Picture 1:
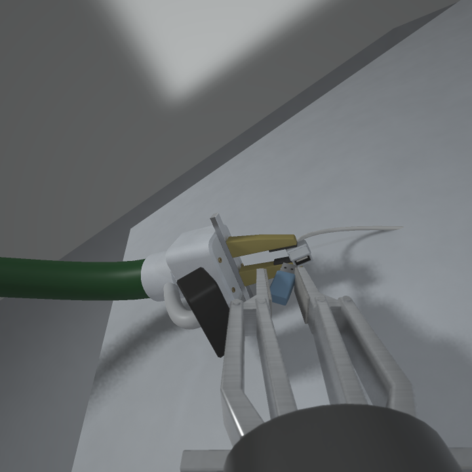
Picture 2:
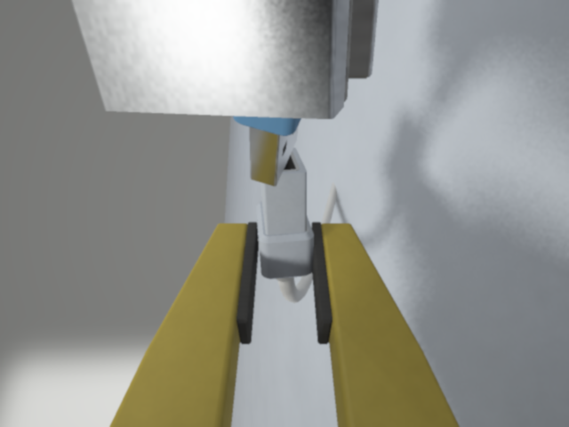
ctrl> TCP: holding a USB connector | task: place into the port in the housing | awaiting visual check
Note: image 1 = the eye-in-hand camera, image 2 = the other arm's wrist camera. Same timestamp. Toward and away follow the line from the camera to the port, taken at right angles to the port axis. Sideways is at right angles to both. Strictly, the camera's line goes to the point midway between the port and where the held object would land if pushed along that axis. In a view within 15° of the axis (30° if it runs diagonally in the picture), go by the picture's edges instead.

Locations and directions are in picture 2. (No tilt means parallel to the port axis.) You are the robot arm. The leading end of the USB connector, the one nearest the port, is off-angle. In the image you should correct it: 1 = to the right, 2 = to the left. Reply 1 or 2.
1
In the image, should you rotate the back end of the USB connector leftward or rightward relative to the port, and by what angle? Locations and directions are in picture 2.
Leftward, 4°
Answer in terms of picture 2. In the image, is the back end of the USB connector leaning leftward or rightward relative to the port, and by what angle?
Rightward, 4°
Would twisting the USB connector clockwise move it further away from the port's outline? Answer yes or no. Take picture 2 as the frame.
Yes
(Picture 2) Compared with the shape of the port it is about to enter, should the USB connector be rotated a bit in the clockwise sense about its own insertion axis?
No
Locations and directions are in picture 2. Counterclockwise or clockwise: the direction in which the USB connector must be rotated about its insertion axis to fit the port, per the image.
counterclockwise
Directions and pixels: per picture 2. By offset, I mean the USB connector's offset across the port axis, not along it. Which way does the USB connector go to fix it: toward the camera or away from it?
Away from the camera, 10.6 mm.
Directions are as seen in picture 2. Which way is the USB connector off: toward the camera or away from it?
Toward the camera, 10.6 mm.
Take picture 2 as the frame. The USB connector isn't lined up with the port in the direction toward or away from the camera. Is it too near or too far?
Too near
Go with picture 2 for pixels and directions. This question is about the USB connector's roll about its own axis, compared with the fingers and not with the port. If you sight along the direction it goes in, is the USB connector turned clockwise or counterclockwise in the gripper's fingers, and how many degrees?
Counterclockwise, 3 degrees
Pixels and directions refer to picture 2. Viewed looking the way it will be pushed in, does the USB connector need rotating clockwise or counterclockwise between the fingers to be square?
clockwise
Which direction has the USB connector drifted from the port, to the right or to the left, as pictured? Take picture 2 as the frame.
It has drifted to the left.
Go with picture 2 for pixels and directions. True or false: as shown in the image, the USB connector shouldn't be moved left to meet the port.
True
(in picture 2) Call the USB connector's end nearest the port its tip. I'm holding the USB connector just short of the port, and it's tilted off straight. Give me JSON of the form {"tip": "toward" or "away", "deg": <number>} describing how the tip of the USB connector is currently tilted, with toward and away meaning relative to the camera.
{"tip": "away", "deg": 27}
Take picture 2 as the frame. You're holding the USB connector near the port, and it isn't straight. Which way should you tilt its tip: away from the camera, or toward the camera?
toward
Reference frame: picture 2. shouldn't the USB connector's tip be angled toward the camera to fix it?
yes
